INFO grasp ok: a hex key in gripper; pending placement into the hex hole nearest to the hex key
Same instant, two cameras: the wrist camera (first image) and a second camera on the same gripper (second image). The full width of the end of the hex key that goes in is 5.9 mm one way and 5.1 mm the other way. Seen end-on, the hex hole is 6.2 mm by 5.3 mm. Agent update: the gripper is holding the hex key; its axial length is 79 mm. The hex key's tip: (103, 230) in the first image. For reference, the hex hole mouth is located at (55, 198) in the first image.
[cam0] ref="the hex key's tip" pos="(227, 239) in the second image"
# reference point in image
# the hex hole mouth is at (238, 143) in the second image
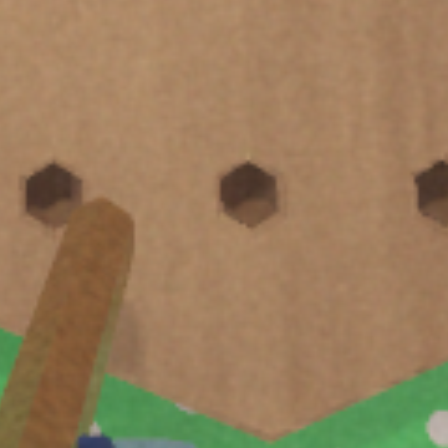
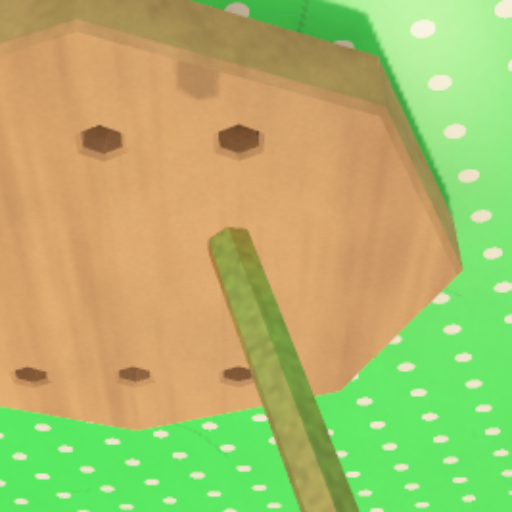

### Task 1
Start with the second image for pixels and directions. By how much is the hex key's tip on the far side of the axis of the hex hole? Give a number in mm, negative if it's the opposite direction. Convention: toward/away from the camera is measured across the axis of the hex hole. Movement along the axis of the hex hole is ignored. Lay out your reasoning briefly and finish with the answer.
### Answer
The second image: tip at (227, 239), hex hole at (238, 143)
The first image: tip at (103, 230), hex hole at (55, 198)
Let g be the gap along the axis, d the offset away from the second image's camera, and s the offset to the right in the second image
s ≈ -1.6 mm
In the second image it looks 11.8 mm out along the axis: 0.78 g + 0.63 d = 11.8
In the first image it looks 4.1 mm out along the axis: 0.32 g - 0.81 d - 0.49 s = 4.1
Solving: g = 14.0 mm, d = 1.4 mm
Answer: 1.4
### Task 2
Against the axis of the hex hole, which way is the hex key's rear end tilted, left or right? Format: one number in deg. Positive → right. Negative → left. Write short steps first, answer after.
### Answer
Tip at (227, 239)
30 mm back along its center line: (315, 473)
If it were straight, that would be at (226, 489)
The difference has a component of 88.7 px right
At about 9.71 px/mm, that's 88.7 / 9.71 = 9.1 mm
Its rear end leans asin(9.1 / 30) = 18° that way, so its tip points left
Answer: 18
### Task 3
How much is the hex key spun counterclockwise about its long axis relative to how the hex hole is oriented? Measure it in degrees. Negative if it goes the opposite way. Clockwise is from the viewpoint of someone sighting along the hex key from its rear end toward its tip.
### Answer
0
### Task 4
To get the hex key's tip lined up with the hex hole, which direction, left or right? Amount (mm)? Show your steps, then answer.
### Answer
Tip at (227, 239), hex hole at (238, 143)
Gap along the axis ≈ 14.0 mm
Pushed straight in, it lands at (227, 149)
Its miss has a component of 11.7 px left
Scale that way ≈ 7.45 px/mm
Offset = 11.7 / 7.45 = 1.6 mm
Answer: 1.6 mm right
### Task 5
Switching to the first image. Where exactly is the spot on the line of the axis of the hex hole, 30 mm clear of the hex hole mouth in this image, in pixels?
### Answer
(128, 318)
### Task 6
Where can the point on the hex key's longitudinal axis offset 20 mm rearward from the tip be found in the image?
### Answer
(76, 318)
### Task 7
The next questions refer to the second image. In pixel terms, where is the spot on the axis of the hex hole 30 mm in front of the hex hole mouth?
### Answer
(241, 354)
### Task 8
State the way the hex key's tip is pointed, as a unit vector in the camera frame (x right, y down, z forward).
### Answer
[-0.30, -0.63, 0.72]
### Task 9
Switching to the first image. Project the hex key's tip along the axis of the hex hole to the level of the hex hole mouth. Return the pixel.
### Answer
(71, 182)
